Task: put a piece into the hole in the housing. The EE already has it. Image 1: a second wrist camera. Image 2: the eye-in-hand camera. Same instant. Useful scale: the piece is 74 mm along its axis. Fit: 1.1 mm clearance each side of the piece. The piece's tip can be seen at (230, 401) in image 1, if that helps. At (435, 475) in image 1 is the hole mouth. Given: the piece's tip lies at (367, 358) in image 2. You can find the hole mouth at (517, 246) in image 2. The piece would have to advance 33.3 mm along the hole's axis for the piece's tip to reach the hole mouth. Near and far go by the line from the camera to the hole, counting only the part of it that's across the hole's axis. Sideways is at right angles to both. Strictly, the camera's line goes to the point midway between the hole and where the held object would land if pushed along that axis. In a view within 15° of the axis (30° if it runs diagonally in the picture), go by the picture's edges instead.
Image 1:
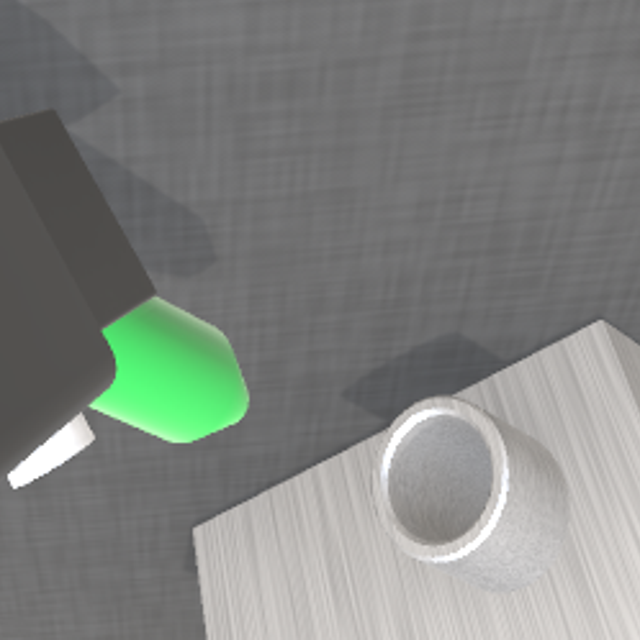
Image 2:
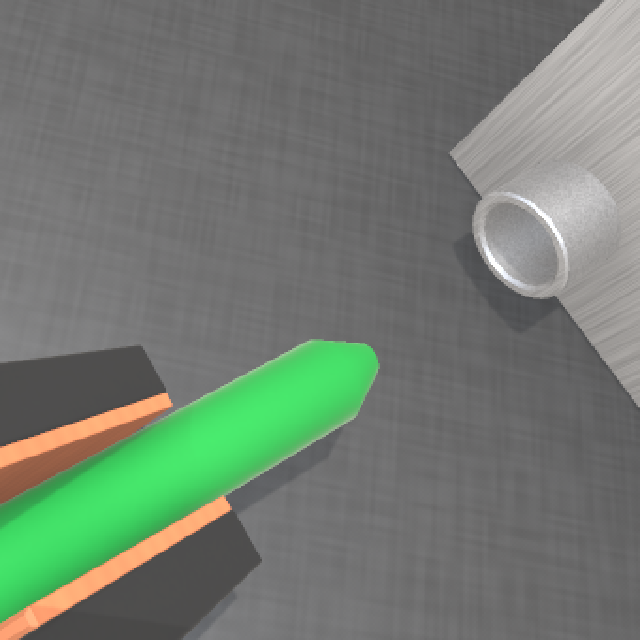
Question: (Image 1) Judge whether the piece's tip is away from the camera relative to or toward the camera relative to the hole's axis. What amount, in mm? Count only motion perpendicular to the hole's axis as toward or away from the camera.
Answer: Toward, 0.4 mm
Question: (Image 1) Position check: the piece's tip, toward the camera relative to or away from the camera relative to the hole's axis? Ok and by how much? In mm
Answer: Toward, 0.4 mm
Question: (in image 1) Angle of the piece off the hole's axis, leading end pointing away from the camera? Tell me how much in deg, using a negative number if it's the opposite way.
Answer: 5
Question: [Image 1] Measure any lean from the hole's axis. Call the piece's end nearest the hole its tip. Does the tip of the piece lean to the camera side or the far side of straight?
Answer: It leans to the far side, by 5°.
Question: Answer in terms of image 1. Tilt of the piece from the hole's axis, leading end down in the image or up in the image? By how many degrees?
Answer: Up, 1°
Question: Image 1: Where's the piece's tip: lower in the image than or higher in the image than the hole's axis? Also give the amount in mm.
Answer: Lower, 2.9 mm
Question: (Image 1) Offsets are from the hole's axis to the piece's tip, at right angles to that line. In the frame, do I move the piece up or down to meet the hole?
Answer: up
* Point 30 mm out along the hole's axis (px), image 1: (261, 383)
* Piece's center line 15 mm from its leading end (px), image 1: (133, 355)
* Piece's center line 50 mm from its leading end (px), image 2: (29, 549)
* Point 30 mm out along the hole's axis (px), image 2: (370, 341)
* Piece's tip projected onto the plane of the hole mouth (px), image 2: (532, 250)
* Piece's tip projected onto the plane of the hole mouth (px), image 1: (428, 502)
